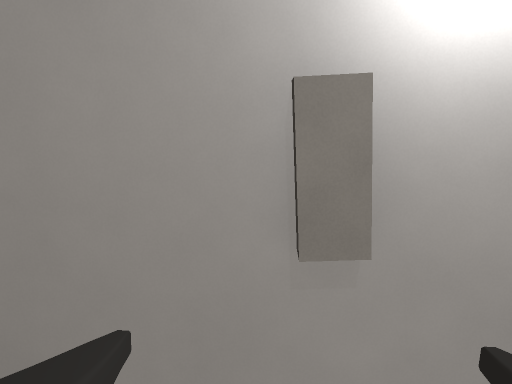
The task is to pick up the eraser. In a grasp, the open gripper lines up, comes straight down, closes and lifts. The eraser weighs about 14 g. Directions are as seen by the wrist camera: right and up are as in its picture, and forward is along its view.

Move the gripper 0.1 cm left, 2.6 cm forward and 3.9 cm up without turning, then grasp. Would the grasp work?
Yes.
